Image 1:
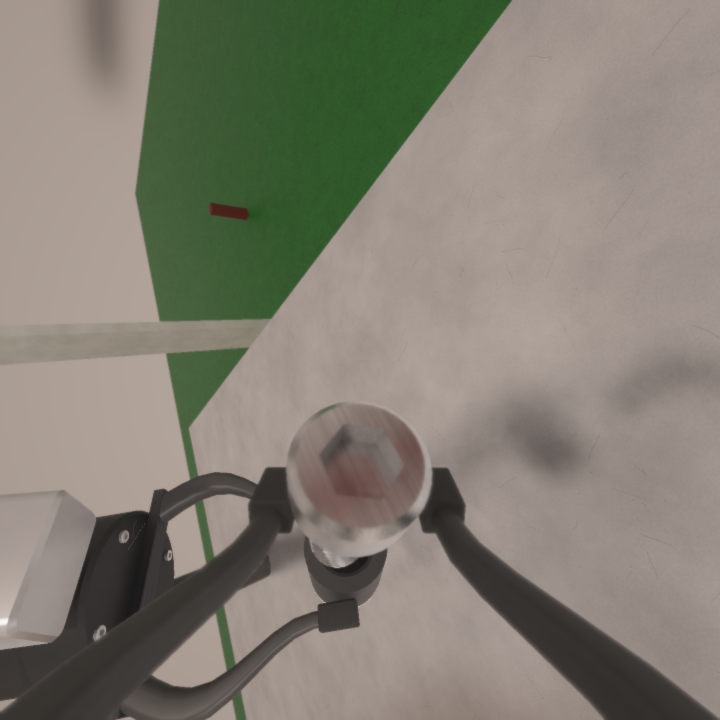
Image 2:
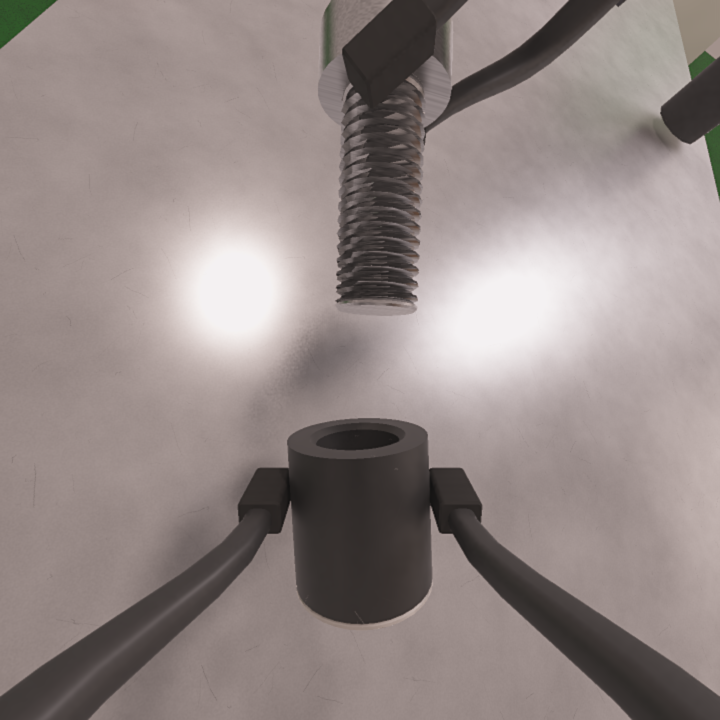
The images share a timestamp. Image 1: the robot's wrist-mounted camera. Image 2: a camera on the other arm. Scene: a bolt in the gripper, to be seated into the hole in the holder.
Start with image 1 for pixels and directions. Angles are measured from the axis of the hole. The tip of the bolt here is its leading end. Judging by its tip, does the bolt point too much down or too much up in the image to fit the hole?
up
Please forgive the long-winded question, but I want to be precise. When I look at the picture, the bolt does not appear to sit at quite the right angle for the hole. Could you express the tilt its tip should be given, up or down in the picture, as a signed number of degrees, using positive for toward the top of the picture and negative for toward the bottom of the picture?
-4°
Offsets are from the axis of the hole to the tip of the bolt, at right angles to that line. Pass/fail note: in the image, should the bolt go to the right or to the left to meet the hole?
To the right
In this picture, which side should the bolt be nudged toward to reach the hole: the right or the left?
It should be nudged toward the right.
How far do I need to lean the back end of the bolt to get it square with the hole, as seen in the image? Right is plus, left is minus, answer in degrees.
-5°
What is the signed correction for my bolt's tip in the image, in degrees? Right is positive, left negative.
5°
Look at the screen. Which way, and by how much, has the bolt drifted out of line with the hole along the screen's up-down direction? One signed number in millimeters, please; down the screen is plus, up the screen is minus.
+6.2 mm
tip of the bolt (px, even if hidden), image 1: (337, 536)
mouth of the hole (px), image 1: (345, 544)
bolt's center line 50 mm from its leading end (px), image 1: (353, 486)
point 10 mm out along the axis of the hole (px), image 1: (345, 536)
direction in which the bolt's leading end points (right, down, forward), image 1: [-0.12, 0.61, 0.78]
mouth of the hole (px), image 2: (357, 434)
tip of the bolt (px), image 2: (376, 311)
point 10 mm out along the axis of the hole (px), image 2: (355, 395)
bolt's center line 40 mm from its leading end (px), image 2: (382, 141)
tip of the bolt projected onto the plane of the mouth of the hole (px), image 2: (381, 437)
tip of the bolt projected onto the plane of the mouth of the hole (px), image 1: (338, 560)
